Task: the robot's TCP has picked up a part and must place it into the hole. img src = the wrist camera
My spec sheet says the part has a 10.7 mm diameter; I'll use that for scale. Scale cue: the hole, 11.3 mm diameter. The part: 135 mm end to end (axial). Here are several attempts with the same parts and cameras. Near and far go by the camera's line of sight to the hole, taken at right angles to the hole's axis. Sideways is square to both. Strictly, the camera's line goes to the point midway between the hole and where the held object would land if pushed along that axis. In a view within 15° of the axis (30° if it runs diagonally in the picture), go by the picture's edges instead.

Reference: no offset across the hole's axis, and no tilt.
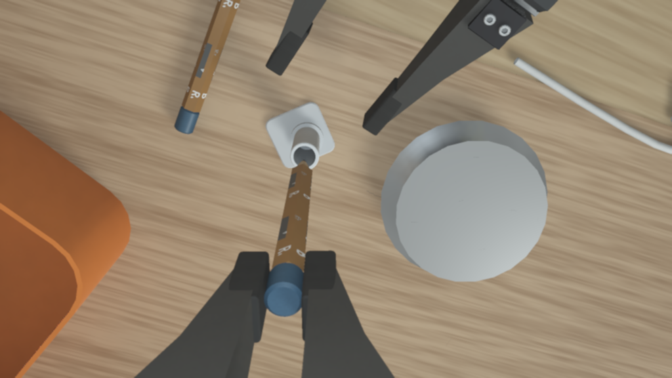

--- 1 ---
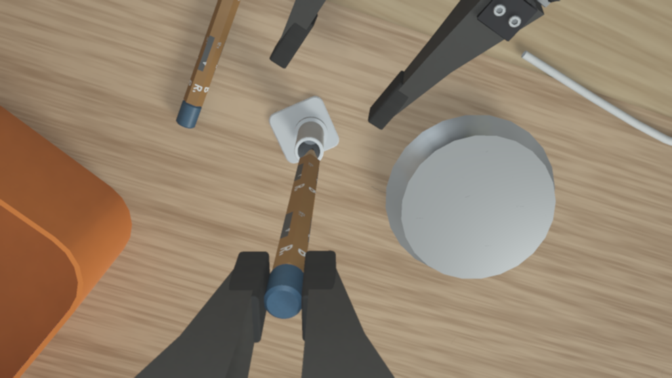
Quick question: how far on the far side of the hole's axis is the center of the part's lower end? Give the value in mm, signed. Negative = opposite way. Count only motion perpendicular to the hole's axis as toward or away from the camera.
-2.2

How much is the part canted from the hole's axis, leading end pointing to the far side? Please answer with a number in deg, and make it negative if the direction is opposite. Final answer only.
-3

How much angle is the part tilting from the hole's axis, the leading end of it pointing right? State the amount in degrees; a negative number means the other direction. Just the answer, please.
2

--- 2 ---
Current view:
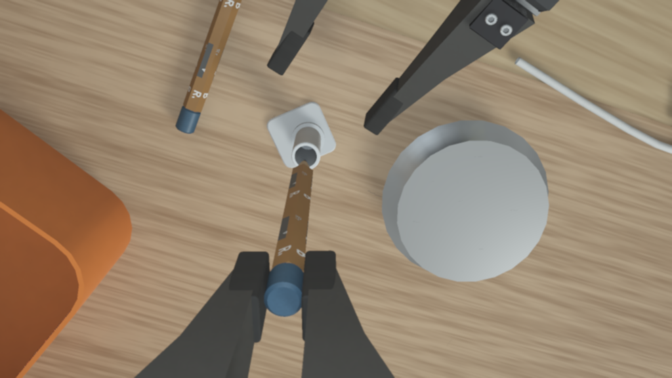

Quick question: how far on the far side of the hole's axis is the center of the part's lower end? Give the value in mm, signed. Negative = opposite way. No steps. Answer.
0.1

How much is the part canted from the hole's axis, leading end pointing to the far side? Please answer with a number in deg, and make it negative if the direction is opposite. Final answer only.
0

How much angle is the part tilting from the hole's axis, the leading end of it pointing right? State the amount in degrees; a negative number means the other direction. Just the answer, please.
0

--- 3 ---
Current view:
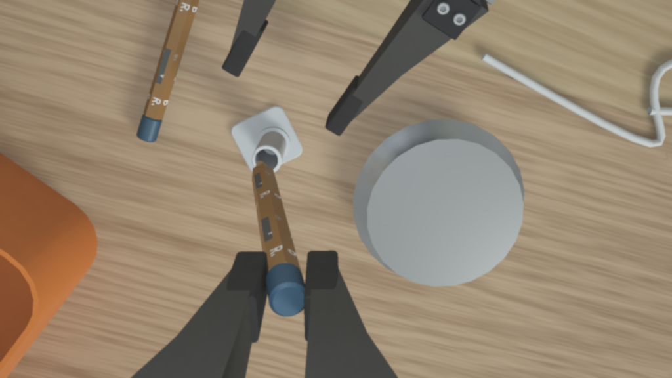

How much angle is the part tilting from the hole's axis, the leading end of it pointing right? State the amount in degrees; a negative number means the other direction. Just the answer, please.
-10

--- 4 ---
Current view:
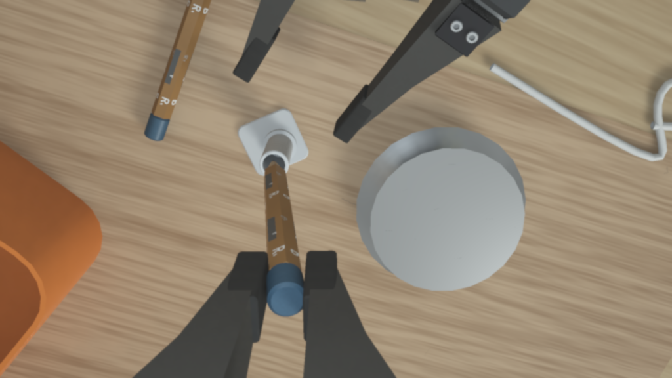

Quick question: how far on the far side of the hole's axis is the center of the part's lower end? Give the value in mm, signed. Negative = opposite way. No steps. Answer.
-2.2

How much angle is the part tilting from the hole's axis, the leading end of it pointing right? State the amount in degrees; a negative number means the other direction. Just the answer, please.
-6

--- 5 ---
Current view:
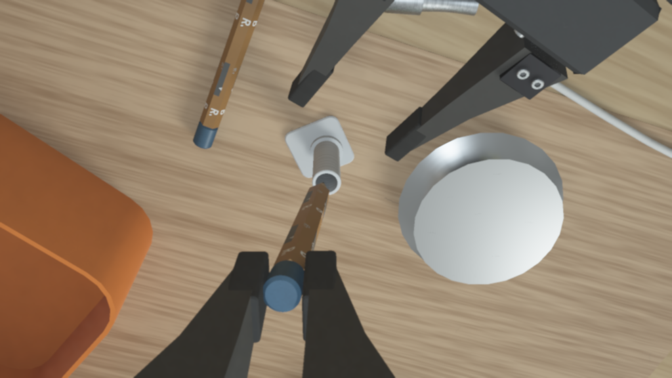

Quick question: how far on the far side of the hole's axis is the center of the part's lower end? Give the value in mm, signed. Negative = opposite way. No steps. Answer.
-2.1

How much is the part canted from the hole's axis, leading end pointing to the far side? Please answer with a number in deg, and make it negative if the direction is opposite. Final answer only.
16

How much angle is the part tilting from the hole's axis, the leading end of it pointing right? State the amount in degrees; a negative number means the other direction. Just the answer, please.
5

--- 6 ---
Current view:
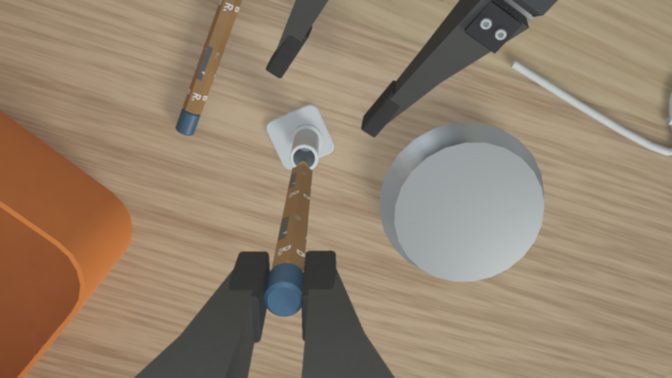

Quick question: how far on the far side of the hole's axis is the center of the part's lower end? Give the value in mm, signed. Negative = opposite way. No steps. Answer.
-1.9

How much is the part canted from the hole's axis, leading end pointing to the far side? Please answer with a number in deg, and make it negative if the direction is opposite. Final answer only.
0

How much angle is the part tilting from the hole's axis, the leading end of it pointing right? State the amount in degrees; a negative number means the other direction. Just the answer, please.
0
